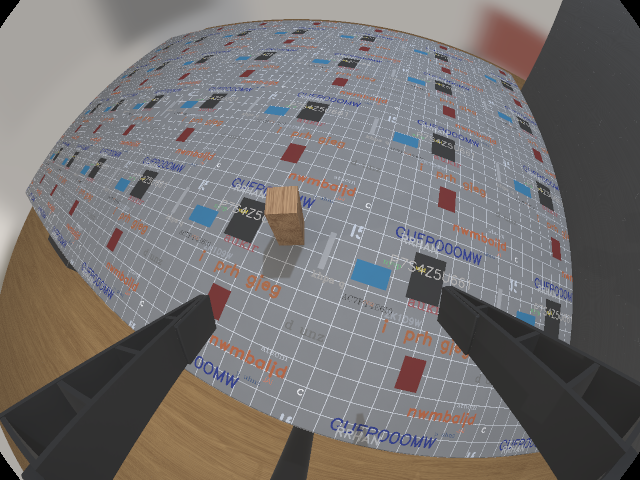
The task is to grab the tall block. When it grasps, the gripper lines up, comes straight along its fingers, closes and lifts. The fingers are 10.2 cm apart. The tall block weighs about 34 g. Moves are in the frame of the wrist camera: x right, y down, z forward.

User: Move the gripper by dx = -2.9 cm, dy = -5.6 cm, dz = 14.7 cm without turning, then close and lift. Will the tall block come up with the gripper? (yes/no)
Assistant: yes

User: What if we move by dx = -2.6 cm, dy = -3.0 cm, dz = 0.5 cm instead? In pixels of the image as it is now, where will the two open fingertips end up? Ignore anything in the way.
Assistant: (170, 245) and (384, 237)

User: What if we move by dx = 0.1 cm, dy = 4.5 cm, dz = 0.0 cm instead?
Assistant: (226, 393) and (428, 387)

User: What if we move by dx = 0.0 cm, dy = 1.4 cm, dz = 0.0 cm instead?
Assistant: (216, 340) and (436, 333)

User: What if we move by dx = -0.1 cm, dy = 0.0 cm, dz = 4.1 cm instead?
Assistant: (239, 293) and (406, 287)
